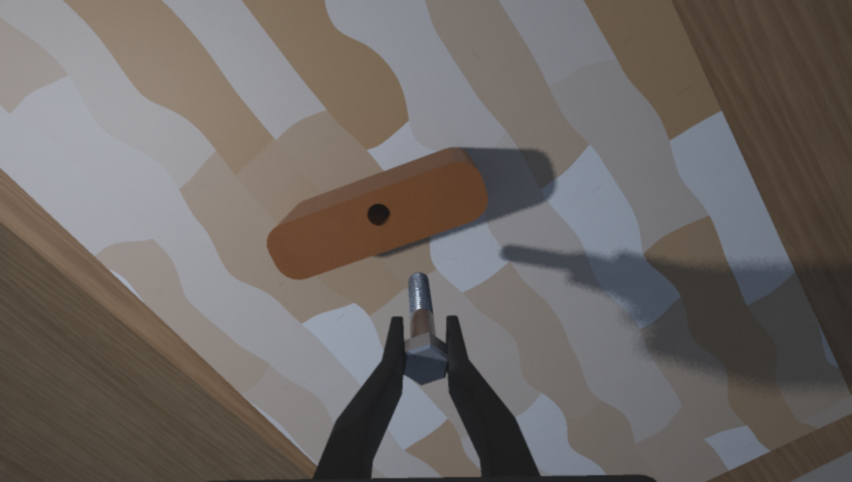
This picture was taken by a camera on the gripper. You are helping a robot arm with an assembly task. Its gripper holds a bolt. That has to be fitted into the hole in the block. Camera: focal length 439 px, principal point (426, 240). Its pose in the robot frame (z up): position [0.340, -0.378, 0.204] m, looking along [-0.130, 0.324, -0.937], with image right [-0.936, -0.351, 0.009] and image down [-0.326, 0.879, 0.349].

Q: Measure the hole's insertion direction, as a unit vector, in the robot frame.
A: [0.00, 0.00, -1.00]
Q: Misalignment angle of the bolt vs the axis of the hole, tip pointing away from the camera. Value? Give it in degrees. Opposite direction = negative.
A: -2
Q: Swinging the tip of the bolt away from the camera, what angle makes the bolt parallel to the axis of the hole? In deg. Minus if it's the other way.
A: +2
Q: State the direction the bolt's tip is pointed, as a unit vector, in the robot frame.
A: [0.06, -0.03, -1.00]
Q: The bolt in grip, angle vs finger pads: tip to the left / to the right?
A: Left
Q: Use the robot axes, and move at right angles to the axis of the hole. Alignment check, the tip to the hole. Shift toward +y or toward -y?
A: -y
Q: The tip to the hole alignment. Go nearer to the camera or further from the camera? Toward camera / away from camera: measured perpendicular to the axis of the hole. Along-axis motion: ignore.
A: Nearer
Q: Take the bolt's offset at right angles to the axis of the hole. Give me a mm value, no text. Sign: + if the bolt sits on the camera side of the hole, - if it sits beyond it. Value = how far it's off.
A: -26
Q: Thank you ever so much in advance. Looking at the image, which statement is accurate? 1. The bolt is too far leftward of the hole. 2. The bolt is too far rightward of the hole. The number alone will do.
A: 2
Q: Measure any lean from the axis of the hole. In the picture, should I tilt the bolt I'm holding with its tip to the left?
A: No
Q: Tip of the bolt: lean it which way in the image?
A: Right
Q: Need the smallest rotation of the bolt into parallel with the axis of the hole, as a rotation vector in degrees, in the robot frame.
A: [2, 4, 0]
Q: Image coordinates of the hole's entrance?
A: (378, 214)
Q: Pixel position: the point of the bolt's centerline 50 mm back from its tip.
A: (424, 346)
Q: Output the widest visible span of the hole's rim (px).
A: 23 px
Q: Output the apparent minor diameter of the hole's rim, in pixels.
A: 22 px
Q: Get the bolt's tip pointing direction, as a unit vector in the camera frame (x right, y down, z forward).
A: [-0.06, -0.39, 0.92]
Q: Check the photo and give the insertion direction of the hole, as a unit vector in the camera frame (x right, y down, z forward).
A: [-0.01, -0.35, 0.94]
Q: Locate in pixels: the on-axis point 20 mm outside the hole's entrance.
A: (374, 228)
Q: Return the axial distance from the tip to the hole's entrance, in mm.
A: 10 mm
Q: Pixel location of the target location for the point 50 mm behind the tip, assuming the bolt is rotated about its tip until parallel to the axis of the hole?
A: (417, 341)
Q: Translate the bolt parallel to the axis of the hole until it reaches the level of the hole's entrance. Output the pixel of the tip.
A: (418, 272)
